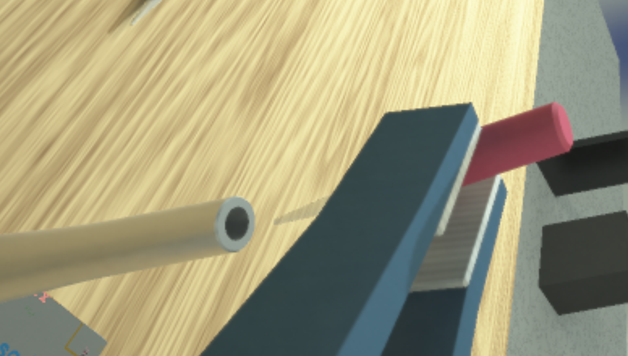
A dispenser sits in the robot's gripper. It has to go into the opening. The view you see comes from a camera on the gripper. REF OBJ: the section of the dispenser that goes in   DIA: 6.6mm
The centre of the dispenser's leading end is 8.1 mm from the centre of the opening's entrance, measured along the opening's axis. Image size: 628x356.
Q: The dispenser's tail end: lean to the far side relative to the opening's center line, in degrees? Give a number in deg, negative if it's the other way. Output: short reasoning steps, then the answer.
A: If it were straight, the dispenser would be seen about 54° from end-on
It's seen about 56° from end-on
Its tail end leans 56 - 54 = 2° to the far side, so its leading end points to the near side
Final answer: 2
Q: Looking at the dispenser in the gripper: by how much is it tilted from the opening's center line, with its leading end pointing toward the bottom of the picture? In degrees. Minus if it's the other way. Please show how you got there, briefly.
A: Leading end at (275, 222)
50 mm back along its center line: (495, 148)
If it were straight, that would be at (499, 179)
The difference has a component of 31.3 px toward the top of the picture
At about 4.81 px/mm, that's 31.3 / 4.81 = 6.5 mm
Its tail end leans asin(6.5 / 50) = 7° that way, so its leading end points toward the bottom of the picture
Final answer: 7
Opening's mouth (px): (237, 223)
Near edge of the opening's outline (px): (224, 225)
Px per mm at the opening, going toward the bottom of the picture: 4.9
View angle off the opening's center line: 52°
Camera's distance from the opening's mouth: 17.9 cm
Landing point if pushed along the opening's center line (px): (239, 228)
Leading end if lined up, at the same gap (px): (273, 216)
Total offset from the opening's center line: 1.3 mm
